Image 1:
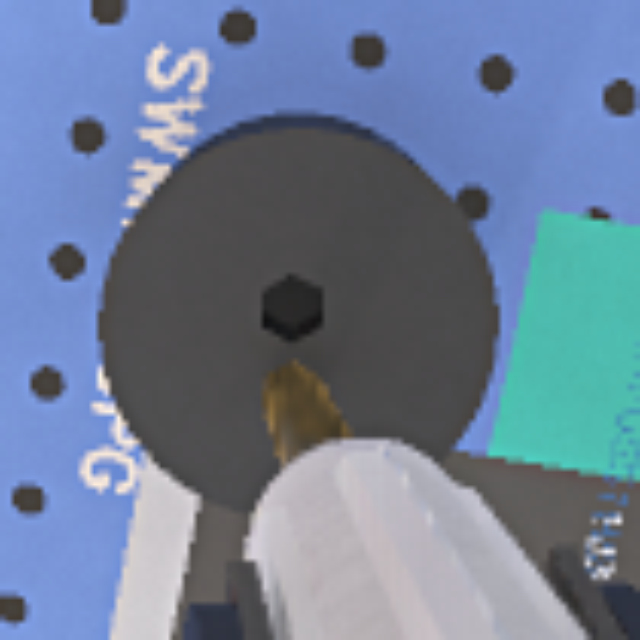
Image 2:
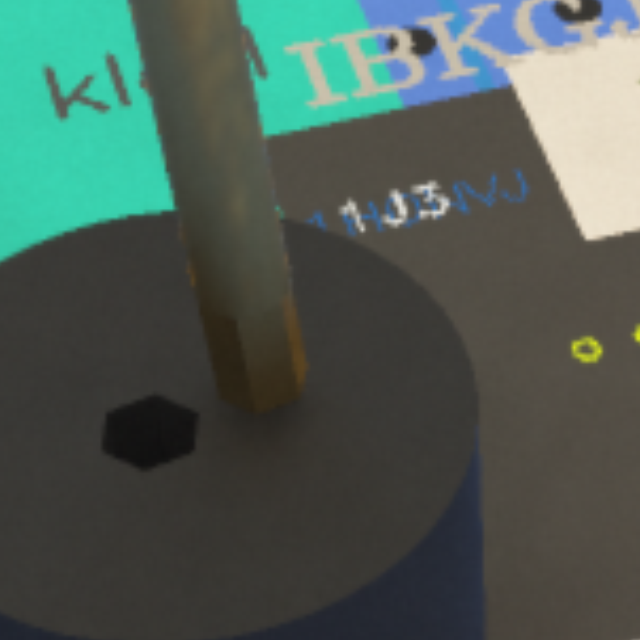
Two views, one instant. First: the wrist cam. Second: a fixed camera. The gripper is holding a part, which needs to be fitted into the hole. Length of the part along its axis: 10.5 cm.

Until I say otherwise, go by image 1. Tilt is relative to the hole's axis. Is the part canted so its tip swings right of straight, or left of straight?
Left
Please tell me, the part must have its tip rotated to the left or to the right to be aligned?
To the right.
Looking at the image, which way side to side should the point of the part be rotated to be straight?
Right
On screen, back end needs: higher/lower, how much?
Lower, 3°
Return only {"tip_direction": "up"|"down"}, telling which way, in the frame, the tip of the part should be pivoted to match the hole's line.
{"tip_direction": "up"}
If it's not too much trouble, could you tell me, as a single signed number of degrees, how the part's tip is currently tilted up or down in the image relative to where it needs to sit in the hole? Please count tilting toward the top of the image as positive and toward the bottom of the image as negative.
-3°
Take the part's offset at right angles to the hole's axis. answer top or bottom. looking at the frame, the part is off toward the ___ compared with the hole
bottom
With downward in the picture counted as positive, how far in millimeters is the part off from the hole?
+10 mm
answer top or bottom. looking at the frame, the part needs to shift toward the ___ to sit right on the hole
top
